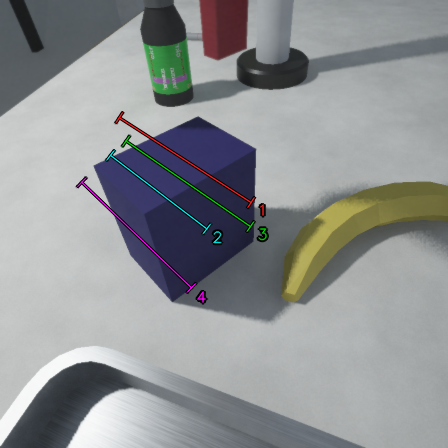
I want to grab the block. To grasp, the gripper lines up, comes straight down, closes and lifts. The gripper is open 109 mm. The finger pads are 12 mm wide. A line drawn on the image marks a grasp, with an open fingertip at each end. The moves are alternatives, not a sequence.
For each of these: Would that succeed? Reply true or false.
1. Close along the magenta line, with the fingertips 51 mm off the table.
true
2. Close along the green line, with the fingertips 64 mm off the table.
true
